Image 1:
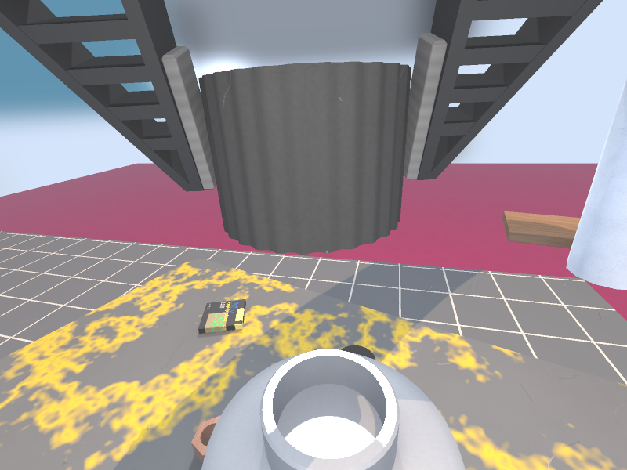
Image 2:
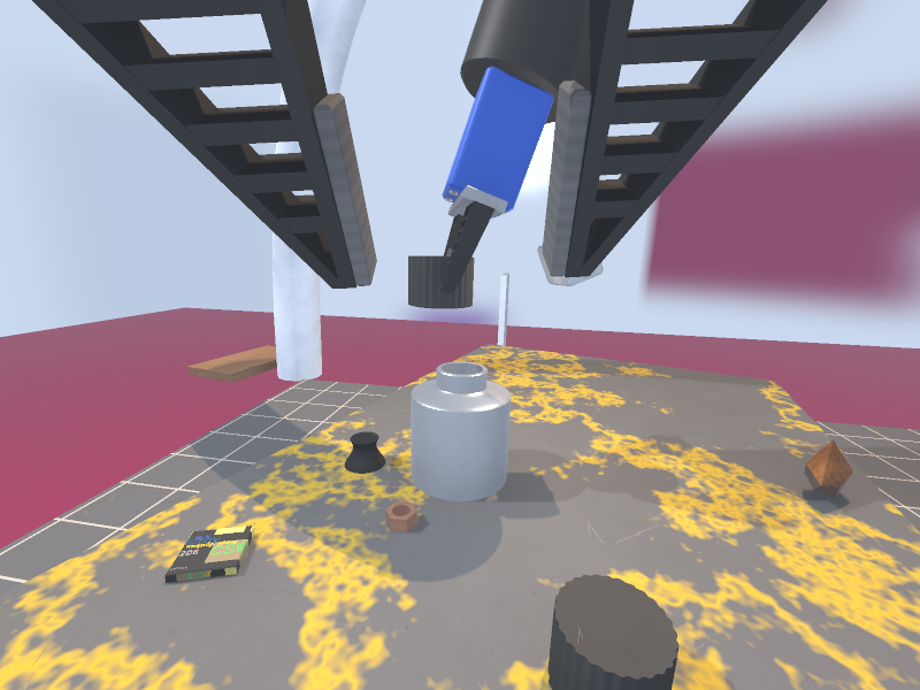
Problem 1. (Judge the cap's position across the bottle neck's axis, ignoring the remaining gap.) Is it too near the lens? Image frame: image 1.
No

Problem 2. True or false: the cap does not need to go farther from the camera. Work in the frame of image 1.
True

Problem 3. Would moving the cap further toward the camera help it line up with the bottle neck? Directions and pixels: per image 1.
Yes

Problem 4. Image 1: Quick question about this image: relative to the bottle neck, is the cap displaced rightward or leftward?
It's displaced leftward.

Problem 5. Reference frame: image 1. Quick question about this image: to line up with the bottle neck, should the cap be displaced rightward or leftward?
It should be displaced rightward.

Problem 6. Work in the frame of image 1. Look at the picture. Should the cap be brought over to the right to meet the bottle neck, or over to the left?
right
